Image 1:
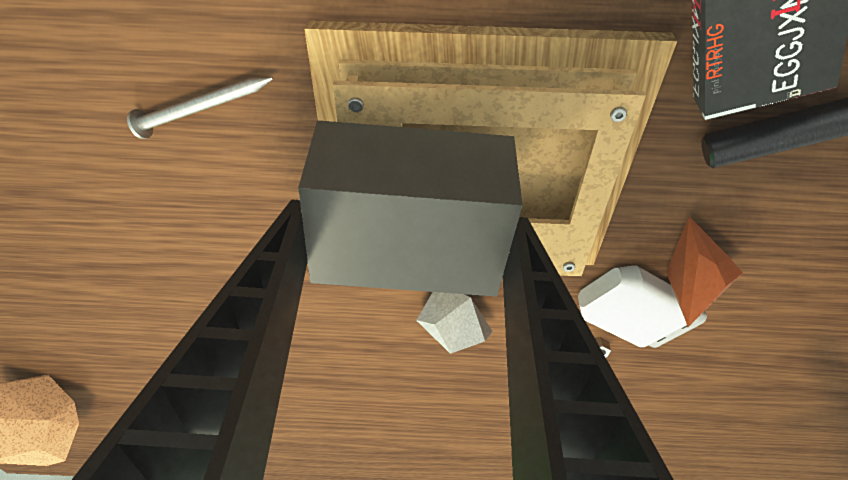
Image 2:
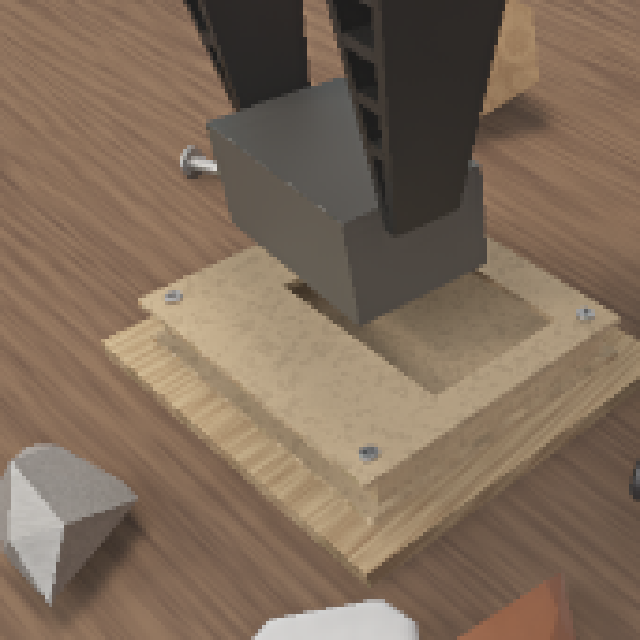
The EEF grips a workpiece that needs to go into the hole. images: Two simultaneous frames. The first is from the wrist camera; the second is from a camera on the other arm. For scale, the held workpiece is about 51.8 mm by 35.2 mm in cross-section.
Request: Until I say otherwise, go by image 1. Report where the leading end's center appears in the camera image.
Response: (412, 178)

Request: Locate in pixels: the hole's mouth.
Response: (492, 177)

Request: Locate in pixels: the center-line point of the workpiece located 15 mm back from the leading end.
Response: (409, 215)

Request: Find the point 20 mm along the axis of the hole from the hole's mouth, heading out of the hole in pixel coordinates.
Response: (496, 227)

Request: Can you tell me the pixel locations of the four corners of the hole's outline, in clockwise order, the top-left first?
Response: (401, 123), (598, 130), (570, 224), (403, 218)

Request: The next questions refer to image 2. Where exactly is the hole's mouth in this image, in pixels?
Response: (419, 302)

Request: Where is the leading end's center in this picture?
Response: (358, 243)

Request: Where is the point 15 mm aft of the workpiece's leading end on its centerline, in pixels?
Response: (349, 188)

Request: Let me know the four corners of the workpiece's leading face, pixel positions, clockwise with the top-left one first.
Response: (232, 223), (357, 173), (487, 264), (360, 327)

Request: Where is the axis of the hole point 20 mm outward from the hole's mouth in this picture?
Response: (410, 229)

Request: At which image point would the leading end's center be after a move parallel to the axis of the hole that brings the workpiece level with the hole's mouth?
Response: (360, 256)

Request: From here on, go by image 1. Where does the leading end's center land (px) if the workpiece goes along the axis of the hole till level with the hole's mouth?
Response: (413, 170)

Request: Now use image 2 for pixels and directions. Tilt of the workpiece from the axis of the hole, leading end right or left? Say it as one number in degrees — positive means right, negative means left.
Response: 0

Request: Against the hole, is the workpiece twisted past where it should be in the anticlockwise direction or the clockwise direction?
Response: clockwise

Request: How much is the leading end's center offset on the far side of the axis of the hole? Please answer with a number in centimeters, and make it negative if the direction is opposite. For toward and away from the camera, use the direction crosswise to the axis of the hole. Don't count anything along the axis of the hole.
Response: 2.0

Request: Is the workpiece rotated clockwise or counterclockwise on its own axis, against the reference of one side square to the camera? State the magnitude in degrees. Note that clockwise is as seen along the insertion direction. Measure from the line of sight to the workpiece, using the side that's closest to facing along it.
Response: Counterclockwise, 29°
